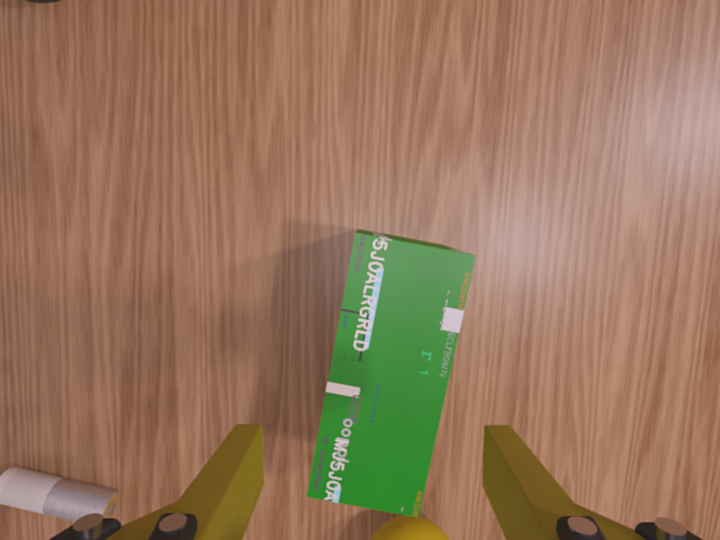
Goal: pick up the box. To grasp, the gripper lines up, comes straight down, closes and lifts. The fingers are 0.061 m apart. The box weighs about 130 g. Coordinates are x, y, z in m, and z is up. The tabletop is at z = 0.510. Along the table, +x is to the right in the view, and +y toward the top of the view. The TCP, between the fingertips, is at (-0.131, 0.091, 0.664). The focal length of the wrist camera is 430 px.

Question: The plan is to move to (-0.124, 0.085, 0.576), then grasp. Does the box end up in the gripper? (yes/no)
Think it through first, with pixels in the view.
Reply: Open fingertips: (321, 367) and (448, 367)
Their height above the table: 0.066 m
Way in: clear.
The fingers overlap it by 0.019 m from their tips.
Width at the pads: 0.055 m
Once gripped, the pads press on it about 10° from head-on.
Weight: about 130 g
Center of mass: (384, 351), 0.001 m horizontally from the middle of where it's gripped
The pads can hold that.
Answer: yes

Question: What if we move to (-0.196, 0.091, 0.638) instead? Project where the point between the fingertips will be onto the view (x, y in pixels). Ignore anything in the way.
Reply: (180, 412)

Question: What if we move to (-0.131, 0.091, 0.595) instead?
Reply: (370, 369)

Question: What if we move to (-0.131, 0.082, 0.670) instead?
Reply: (372, 499)

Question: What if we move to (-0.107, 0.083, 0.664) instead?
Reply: (460, 482)
